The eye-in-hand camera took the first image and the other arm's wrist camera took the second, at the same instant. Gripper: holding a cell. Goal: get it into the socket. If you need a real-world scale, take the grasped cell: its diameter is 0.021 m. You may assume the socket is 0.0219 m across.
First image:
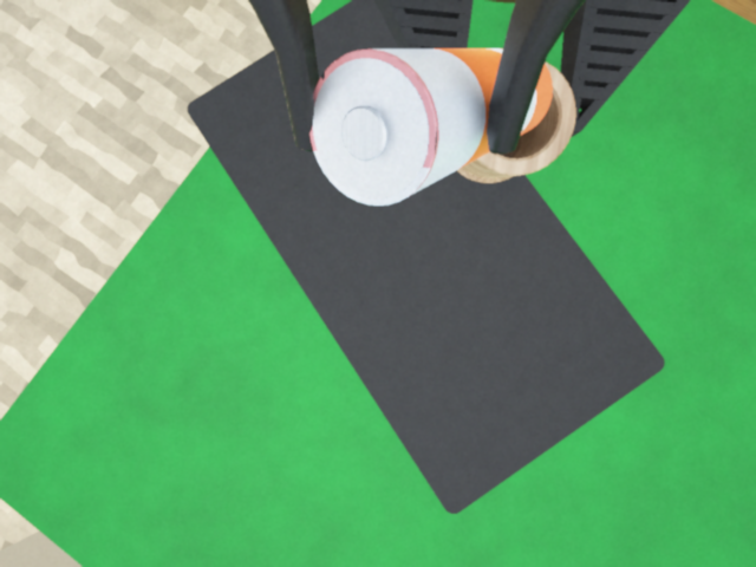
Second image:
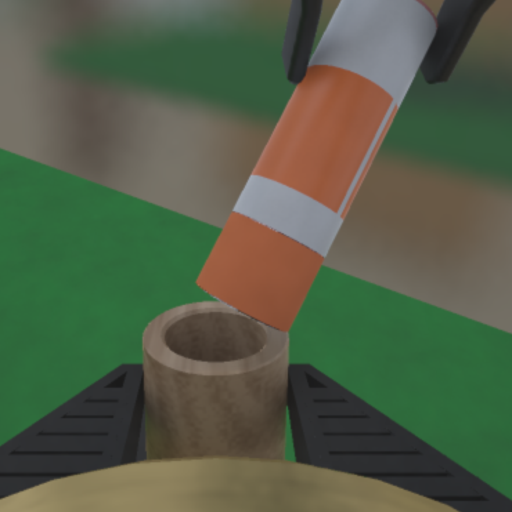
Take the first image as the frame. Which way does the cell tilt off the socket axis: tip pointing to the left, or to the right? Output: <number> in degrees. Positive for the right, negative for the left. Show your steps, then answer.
Tip at [510, 94]
50 mm back along its center line: [427, 116]
If it were straight, that would be at [594, 26]
The difference has a component of 150.9 px to the left
At about 6.22 px/mm, that's 150.9 / 6.22 = 24.3 mm
Its back end leans asin(24.3 / 50) = 29° that way, so its tip points to the right
Answer: 29
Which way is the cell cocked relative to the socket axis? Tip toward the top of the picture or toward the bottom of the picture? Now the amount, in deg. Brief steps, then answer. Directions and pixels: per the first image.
Tip at [510, 94]
50 mm back along its center line: [427, 116]
If it were straight, that would be at [594, 26]
The difference has a component of 77.1 px toward the bottom of the picture
At about 6.61 px/mm, that's 77.1 / 6.61 = 11.7 mm
Its back end leans asin(11.7 / 50) = 14° that way, so its tip points toward the top of the picture
Answer: up, 14 deg
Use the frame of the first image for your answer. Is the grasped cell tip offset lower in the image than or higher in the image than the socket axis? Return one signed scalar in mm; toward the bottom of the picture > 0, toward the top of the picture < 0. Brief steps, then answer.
Tip at [510, 94], socket at [519, 117]
Gap along the axis ≈ 7.7 mm
Pushed straight in, it lands at [502, 99]
Its miss has a component of 17.6 px toward the top of the picture
Scale that way ≈ 3.87 px/mm
Offset = 17.6 / 3.87 = 4.5 mm
Answer: -4.5
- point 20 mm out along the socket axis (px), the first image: [542, 103]
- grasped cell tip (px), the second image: [240, 307]
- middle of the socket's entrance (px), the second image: [215, 332]
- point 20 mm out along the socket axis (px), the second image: [215, 243]
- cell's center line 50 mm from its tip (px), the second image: [348, 93]
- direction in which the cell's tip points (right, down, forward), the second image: [-0.46, 0.88, -0.09]
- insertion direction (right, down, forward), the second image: [0.00, 0.98, 0.22]
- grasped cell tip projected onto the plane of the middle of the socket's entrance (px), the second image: [240, 341]
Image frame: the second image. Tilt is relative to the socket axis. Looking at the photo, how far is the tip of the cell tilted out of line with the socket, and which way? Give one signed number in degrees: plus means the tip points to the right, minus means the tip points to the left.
-27°
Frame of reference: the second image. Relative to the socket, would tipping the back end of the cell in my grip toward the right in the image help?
No
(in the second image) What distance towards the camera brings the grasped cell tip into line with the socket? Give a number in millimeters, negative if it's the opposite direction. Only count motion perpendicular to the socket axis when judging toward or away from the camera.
-3.9
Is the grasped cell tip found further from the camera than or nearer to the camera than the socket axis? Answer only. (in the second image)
nearer
